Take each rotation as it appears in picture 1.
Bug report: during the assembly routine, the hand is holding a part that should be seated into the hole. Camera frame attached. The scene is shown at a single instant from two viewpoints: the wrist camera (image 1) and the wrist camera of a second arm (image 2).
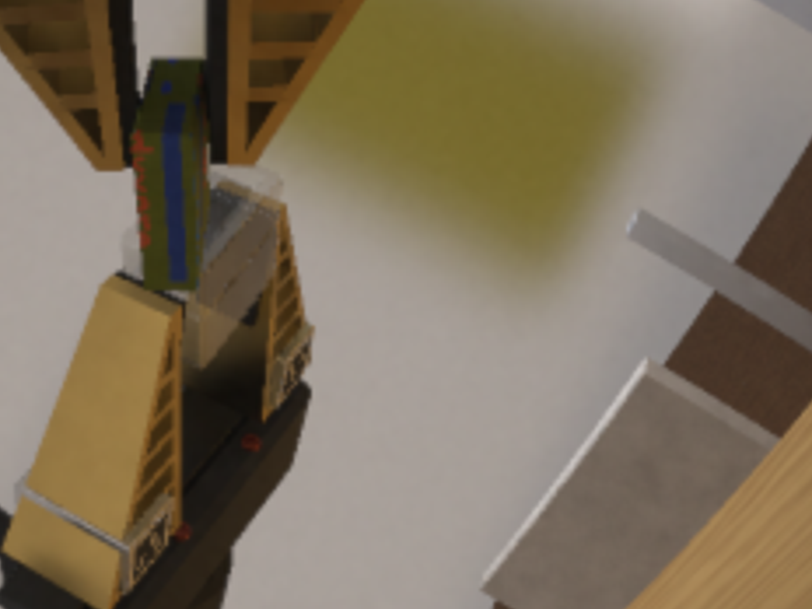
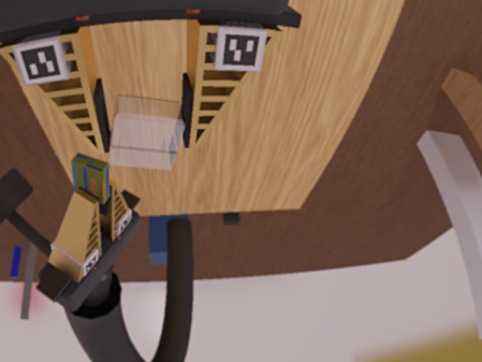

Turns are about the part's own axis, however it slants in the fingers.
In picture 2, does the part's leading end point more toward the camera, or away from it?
toward
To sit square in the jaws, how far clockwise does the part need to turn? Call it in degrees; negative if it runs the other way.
-7
